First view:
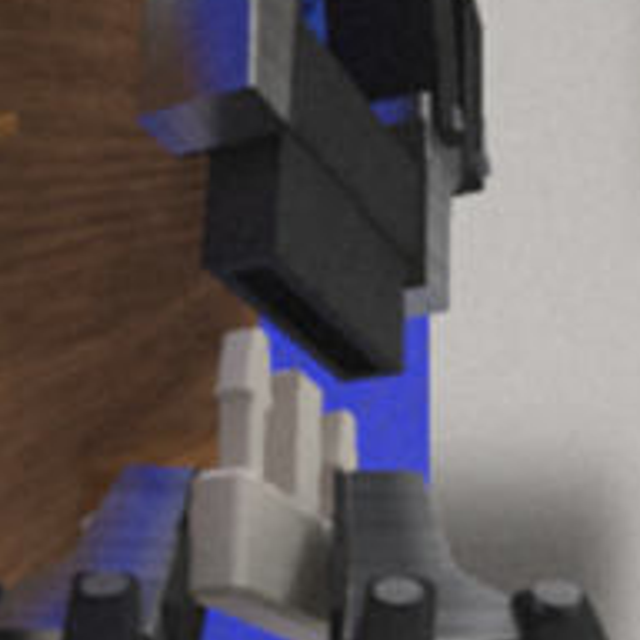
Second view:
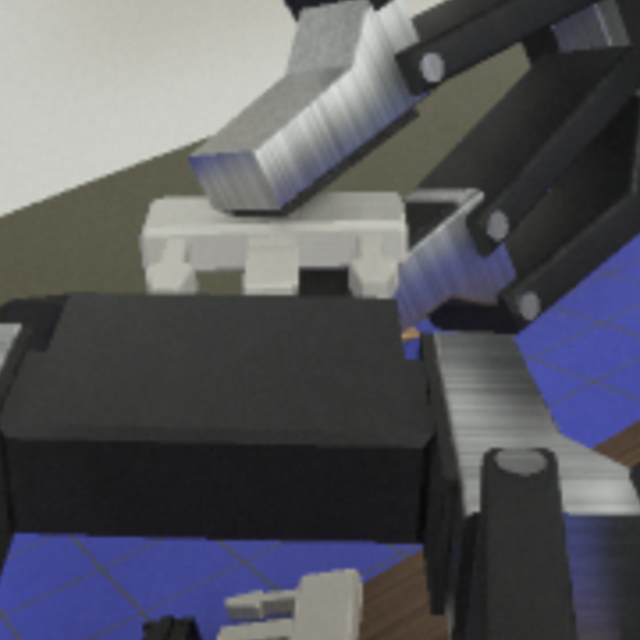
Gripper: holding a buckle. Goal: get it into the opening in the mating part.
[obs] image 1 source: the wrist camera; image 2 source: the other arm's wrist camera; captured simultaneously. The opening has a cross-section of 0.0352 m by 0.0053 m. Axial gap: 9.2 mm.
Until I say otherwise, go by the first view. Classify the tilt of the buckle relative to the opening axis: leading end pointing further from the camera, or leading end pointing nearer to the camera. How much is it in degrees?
0 degrees
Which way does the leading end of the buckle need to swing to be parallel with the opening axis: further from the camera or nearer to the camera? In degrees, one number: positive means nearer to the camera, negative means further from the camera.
0
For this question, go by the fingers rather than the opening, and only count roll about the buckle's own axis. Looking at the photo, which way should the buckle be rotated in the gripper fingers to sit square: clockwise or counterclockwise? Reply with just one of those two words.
clockwise
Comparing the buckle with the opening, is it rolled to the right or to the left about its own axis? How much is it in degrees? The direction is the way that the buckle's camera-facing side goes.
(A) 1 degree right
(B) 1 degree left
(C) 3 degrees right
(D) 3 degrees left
C
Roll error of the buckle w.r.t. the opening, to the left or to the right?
Right
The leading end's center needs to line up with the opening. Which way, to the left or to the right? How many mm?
Right, 2 mm
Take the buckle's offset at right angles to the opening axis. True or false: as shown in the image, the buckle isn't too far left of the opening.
False
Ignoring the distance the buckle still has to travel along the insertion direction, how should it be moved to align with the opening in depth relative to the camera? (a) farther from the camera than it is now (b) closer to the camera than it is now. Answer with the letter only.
a
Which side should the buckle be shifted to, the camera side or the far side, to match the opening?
The far side, 4 mm.
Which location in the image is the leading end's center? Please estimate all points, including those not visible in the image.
(294, 379)
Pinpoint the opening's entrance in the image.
(311, 326)
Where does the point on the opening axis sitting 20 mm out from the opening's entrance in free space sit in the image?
(307, 471)
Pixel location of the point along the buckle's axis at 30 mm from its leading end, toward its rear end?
(286, 615)
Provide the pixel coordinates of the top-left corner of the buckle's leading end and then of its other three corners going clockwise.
(222, 333), (257, 328), (355, 418), (325, 422)
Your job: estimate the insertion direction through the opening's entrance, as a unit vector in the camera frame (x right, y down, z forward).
[0.01, -0.96, 0.29]
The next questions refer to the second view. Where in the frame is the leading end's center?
(270, 300)
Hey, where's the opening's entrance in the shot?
(233, 330)
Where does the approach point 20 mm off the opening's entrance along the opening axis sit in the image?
(241, 267)
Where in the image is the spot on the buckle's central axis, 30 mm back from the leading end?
(276, 218)
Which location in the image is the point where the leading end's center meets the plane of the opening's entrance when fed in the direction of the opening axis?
(267, 331)
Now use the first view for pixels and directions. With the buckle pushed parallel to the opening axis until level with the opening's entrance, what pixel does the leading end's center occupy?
(297, 313)
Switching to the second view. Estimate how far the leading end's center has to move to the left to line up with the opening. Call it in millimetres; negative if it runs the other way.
4
